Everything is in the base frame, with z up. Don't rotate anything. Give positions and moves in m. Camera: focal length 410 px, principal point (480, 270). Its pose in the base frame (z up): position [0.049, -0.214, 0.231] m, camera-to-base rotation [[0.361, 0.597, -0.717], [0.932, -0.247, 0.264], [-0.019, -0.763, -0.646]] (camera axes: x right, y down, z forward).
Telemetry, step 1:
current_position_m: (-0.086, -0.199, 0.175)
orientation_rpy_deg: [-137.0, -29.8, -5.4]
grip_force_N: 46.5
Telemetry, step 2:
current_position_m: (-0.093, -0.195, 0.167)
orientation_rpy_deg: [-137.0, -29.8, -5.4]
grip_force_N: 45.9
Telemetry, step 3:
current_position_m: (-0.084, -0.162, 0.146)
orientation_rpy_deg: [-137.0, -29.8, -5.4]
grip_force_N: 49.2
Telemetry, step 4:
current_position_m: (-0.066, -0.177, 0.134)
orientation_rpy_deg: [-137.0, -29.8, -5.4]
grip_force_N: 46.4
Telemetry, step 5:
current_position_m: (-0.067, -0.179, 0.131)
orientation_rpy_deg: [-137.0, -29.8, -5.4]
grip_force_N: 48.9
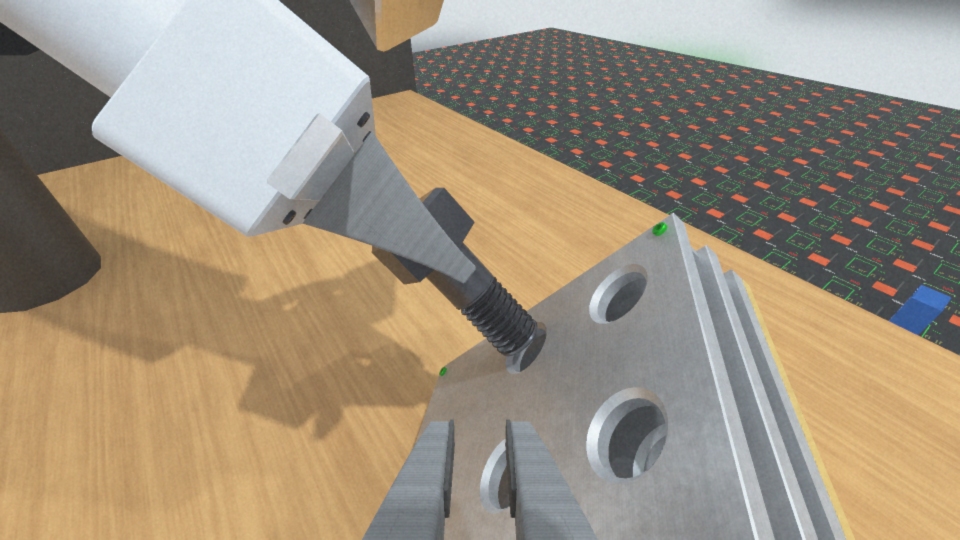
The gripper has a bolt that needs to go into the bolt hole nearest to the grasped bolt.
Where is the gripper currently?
(-0.067, -0.179, 0.131)
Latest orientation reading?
[-137.0, -29.8, -5.4]
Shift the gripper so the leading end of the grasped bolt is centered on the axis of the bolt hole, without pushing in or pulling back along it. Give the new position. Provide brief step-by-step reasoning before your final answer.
Now at (-0.067, -0.179, 0.131)
Move by (0.001, -0.001, -0.001)
x: -0.067 + 0.001 = -0.066
y: -0.179 - 0.001 = -0.180
z: 0.131 - 0.001 = 0.130
So: (-0.066, -0.180, 0.130)
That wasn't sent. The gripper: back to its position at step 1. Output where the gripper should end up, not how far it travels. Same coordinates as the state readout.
(-0.086, -0.199, 0.175)
